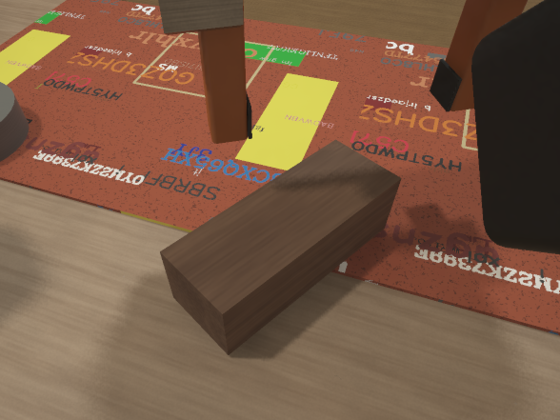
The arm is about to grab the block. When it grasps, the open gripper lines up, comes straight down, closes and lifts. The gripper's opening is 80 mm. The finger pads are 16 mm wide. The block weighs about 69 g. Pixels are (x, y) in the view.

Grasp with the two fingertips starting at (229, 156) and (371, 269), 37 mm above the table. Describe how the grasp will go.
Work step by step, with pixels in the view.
Way in: clear.
Between the pads: nothing. They close 5 mm short of it.
Answer: The fingers miss it, and close on air.
